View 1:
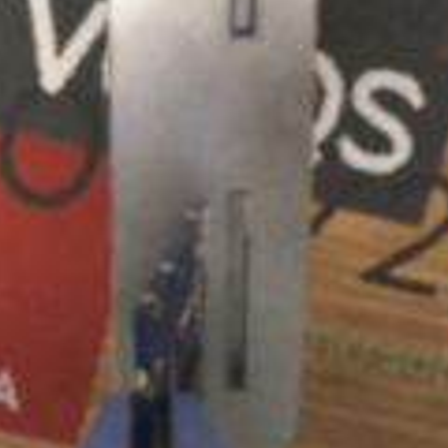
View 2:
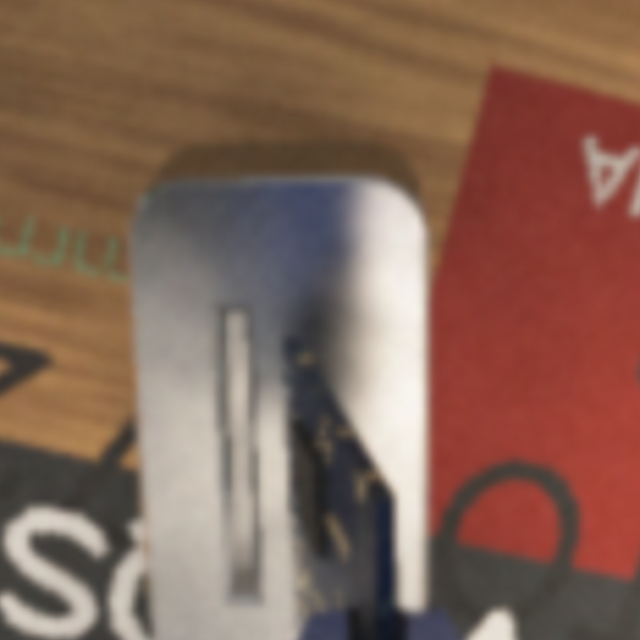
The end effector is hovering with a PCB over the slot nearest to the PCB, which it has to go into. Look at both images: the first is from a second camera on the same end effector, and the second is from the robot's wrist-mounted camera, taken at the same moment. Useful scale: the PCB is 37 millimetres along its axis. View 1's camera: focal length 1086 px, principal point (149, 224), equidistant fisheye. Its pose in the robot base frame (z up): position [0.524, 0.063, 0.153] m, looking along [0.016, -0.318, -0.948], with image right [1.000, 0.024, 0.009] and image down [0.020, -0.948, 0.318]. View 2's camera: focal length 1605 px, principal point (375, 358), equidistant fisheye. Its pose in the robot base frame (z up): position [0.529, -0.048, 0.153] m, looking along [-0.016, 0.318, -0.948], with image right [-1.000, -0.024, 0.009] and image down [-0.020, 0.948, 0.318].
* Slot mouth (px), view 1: (239, 295)
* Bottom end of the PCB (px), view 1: (201, 298)
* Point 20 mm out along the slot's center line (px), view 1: (254, 359)
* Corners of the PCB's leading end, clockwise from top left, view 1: (195, 198), (207, 199), (207, 390), (196, 390)
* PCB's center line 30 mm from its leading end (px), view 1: (157, 405)
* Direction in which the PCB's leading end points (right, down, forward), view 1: [0.20, -0.32, 0.92]
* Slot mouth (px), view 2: (238, 461)
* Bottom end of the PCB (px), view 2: (295, 483)
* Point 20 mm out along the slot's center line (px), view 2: (220, 556)
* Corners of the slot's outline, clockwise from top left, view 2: (219, 314), (245, 313), (256, 599), (231, 599)
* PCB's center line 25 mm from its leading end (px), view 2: (353, 606)
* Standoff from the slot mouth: 3.1 mm
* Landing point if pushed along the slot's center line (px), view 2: (296, 470)
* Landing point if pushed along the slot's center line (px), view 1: (200, 289)
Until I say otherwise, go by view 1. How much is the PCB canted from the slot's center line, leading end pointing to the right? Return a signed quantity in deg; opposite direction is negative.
12
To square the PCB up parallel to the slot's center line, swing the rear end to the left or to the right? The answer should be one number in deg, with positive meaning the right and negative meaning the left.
12
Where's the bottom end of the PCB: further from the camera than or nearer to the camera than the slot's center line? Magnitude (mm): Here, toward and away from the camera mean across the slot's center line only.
Nearer, 1.9 mm
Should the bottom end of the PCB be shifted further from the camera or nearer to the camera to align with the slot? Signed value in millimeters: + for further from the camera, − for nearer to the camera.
1.9
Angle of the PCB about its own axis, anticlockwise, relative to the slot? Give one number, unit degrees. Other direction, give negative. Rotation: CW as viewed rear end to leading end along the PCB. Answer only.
1
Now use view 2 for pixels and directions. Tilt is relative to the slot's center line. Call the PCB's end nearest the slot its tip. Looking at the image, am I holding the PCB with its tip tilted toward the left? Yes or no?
Yes
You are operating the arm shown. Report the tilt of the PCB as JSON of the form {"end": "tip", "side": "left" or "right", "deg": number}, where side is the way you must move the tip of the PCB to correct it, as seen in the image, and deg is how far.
{"end": "tip", "side": "right", "deg": 12}
